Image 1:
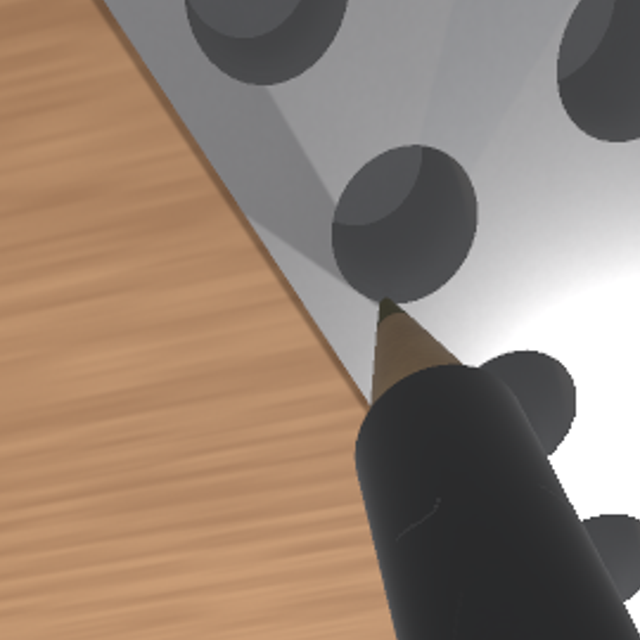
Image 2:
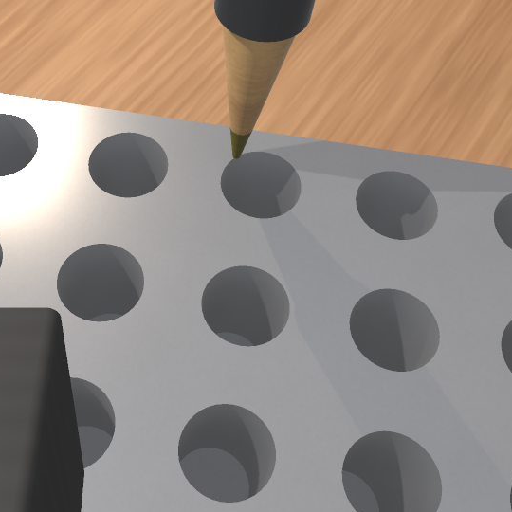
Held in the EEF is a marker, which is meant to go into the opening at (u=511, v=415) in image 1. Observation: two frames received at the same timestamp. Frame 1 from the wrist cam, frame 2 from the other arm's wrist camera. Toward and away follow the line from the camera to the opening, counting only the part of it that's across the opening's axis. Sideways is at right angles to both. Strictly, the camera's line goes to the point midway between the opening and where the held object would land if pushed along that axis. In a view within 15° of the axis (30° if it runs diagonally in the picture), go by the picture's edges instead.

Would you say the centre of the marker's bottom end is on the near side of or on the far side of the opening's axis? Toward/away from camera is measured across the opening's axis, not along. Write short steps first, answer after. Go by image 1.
Image 1: leading end at [385, 304], opening at [511, 415]
Image 2: leading end at [236, 156], opening at [128, 164]
Let g be the gap along the axis, d the offset away from image 1's camera, and s the offset to the right in image 1
s ≈ -6.4 mm
In image 1 it looks -19.3 mm out along the axis: 0.48 g + 0.88 d + 0.04 s = -19.3
In image 2 it looks 22.8 mm across the axis (right is positive): -0.97 d - 0.25 s = 22.8
Solving: g = 0.4 mm, d = -21.9 mm
=> Near side
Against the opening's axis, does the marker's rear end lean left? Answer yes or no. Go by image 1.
Yes
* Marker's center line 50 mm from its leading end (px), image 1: [464, 515]
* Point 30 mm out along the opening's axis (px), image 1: [580, 529]
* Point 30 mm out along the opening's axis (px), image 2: [123, 57]
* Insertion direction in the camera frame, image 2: [-0.02, 0.44, 0.90]
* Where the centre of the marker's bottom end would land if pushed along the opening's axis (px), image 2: [236, 157]
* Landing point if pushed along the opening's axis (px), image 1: [385, 303]
